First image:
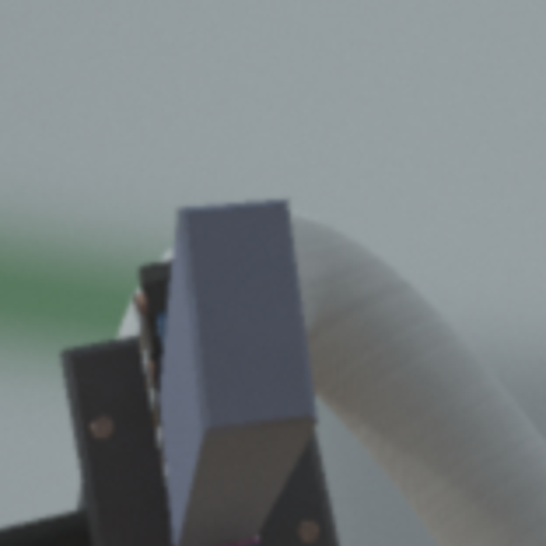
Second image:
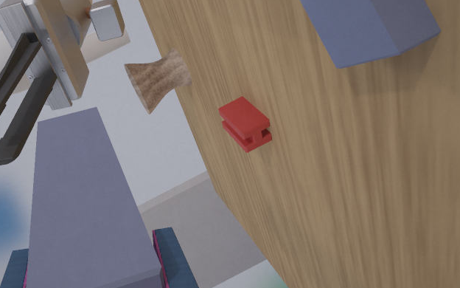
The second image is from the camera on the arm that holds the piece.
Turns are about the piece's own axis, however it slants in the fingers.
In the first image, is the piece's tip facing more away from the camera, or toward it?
toward

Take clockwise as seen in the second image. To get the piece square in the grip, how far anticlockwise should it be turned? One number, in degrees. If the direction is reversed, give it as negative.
-5
